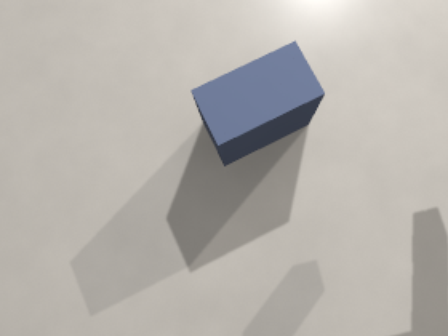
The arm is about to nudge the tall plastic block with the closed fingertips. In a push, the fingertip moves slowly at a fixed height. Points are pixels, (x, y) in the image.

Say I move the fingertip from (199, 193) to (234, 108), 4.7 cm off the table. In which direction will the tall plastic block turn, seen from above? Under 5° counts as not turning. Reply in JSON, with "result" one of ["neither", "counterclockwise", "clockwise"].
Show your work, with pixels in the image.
In the image, it goes mostly up.
The center of mass is at (256, 109). Projected to the push's height, it's at (256, 104).
The push's line passes left of the center of mass.
Pushing up, left of the center of mass, turns it clockwise.
Answer: {"result": "clockwise"}
